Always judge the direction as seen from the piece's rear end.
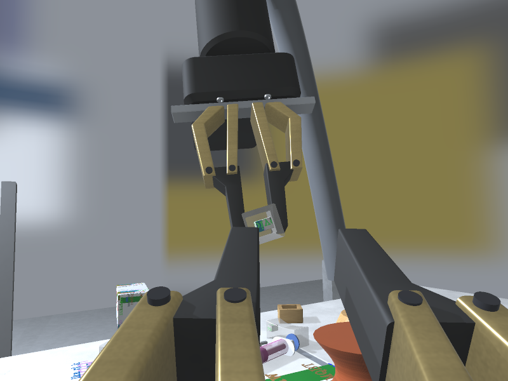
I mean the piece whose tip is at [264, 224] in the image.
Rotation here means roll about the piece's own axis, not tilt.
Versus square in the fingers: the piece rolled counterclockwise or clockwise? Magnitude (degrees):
clockwise, 12°
